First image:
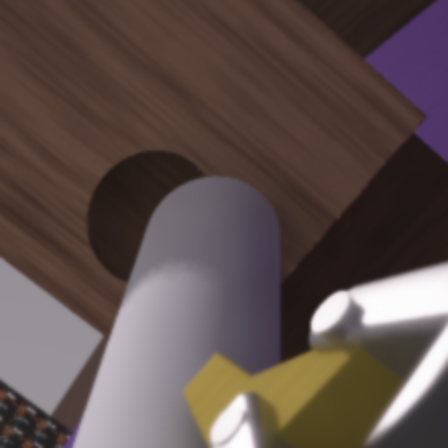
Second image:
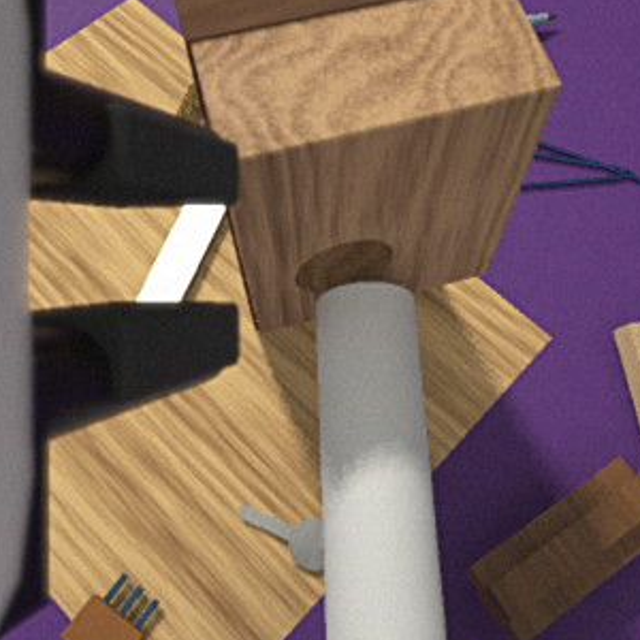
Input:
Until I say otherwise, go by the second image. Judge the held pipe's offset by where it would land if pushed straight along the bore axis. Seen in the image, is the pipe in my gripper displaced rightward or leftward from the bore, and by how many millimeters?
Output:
Rightward, 2.5 mm
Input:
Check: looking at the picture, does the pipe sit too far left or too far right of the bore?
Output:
Too far right
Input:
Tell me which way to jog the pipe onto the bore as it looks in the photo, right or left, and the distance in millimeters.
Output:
Left, 2.5 millimeters
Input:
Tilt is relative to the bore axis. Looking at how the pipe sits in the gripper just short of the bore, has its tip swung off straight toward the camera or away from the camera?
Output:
Its tip has swung 2° away from the camera.
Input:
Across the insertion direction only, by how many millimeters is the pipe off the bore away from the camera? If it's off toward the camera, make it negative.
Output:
+14.5 mm
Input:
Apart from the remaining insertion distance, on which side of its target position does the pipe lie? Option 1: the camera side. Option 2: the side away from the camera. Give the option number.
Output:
2
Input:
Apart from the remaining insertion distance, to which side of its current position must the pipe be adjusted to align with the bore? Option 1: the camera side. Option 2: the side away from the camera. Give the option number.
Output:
1
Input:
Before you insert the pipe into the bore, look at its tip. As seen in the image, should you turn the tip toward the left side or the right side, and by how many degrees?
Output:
The left side, 13 degrees
